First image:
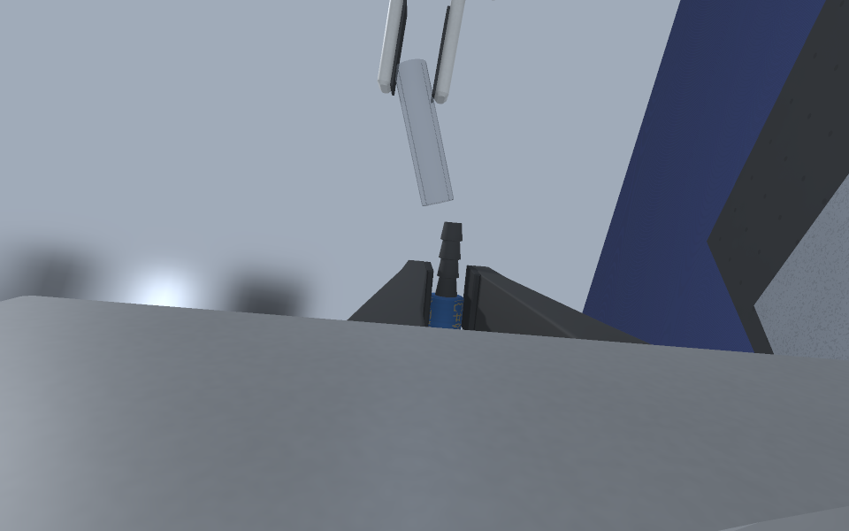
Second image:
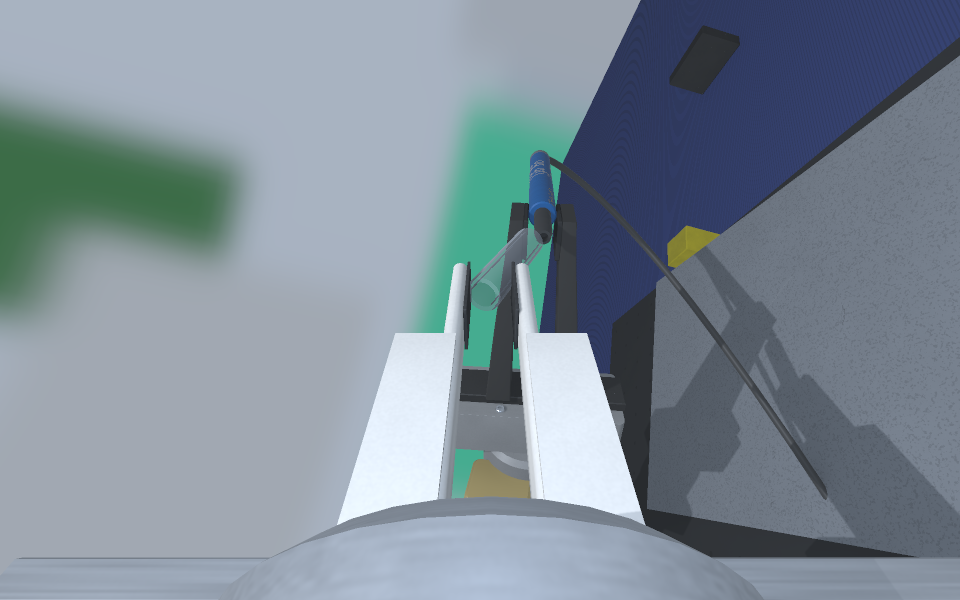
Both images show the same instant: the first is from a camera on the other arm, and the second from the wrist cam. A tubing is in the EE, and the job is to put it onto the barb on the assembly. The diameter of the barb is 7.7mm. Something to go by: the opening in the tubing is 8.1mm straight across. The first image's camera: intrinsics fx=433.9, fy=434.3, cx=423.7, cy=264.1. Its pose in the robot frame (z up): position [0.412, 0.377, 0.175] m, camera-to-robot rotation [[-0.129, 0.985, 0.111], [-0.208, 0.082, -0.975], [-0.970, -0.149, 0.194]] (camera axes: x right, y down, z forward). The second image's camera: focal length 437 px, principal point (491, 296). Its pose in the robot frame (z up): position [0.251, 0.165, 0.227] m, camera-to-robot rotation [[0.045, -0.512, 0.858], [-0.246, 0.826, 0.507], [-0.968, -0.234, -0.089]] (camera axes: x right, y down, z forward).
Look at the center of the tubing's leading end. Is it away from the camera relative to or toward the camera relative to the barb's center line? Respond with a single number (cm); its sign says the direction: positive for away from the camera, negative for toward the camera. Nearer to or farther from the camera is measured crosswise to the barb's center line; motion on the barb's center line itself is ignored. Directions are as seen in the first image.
0.0
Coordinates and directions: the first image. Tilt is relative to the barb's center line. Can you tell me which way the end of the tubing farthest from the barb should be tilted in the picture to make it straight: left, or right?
Right
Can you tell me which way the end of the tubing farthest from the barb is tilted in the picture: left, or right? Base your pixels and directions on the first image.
Left
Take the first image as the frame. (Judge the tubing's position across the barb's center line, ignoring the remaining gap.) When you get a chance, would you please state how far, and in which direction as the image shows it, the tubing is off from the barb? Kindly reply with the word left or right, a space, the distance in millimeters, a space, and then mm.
left 6 mm
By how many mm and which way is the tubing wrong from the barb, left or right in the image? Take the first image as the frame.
6 mm left
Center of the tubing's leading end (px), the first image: (438, 203)
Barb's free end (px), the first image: (453, 222)
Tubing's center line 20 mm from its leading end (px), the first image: (425, 144)
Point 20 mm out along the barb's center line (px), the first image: (458, 163)
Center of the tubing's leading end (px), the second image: (529, 241)
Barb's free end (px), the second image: (543, 237)
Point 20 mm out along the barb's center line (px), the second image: (544, 258)
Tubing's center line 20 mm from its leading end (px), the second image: (511, 261)
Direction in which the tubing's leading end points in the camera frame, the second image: [0.37, -0.45, 0.81]
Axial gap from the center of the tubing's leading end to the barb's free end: 0.6 cm
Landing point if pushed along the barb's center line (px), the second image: (529, 235)
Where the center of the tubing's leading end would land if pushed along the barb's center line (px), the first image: (436, 220)
